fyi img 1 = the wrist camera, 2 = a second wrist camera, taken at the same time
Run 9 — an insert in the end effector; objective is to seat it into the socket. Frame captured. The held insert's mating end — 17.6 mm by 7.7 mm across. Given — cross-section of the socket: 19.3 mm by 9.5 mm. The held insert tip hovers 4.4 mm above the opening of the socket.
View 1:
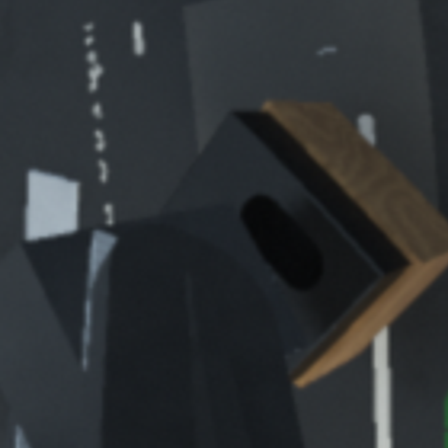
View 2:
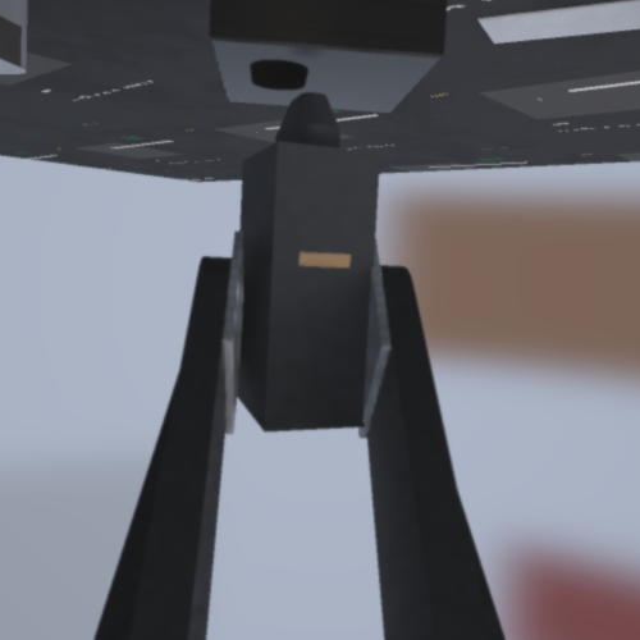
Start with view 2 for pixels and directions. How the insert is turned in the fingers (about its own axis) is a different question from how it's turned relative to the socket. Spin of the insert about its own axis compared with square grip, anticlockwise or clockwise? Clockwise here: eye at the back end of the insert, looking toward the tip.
clockwise

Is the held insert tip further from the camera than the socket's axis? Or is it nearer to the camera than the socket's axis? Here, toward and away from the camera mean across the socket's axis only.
nearer

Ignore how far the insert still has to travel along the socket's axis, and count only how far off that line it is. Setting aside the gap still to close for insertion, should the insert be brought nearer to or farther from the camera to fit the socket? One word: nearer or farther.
farther

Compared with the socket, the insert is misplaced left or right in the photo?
Right

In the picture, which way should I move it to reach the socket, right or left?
left

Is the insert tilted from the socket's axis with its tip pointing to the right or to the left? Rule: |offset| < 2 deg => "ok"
ok

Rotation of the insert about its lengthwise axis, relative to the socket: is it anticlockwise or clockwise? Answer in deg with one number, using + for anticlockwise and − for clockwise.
-14
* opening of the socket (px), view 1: (280, 242)
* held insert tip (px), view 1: (266, 284)
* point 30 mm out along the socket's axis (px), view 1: (167, 272)
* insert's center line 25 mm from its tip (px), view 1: (172, 317)
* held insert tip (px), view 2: (308, 99)
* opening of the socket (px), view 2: (278, 76)
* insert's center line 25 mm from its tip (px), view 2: (300, 252)
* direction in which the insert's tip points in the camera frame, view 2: [0.05, -1.00, -0.07]
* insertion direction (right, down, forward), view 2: [0.05, -1.00, -0.07]
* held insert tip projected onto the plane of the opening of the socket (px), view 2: (309, 71)
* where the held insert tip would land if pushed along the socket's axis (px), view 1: (280, 280)
